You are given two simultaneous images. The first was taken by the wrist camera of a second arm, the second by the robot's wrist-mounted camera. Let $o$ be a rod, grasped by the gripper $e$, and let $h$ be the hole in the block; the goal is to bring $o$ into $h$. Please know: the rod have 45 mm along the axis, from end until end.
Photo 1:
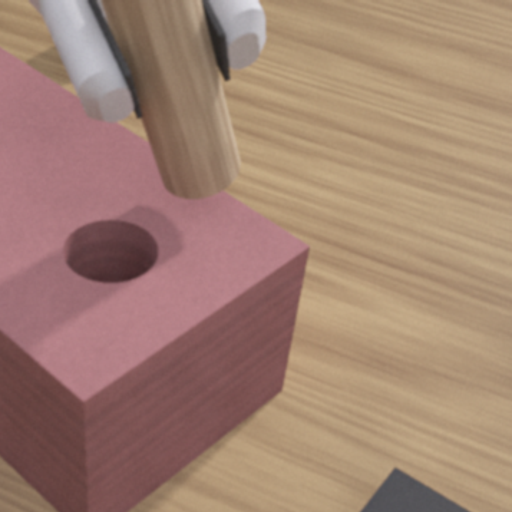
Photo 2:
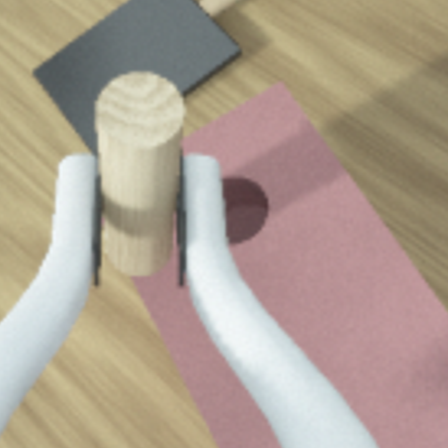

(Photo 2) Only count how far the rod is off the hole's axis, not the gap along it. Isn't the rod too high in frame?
No
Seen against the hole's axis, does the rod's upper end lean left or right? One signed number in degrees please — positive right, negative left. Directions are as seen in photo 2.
17.1
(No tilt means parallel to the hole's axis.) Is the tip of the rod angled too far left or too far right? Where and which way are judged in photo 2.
Too far left
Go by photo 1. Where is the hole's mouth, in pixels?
[110, 250]
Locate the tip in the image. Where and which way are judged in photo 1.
[200, 170]
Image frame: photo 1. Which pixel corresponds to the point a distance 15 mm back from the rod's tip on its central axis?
[175, 83]
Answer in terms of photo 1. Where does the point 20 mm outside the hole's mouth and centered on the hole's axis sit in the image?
[110, 122]
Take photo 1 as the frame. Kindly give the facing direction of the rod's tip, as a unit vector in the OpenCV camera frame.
[0.23, 0.58, 0.78]
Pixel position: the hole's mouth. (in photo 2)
[231, 209]
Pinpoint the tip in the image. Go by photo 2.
[139, 245]
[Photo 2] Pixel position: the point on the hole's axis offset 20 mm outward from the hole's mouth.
[204, 159]
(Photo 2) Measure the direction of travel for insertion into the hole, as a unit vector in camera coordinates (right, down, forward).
[0.29, 0.45, 0.84]
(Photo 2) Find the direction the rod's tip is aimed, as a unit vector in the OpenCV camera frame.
[-0.01, 0.48, 0.88]
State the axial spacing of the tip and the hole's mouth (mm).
5
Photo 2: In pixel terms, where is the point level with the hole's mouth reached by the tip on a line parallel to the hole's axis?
[148, 256]
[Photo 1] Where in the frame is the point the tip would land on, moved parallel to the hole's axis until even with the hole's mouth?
[198, 200]
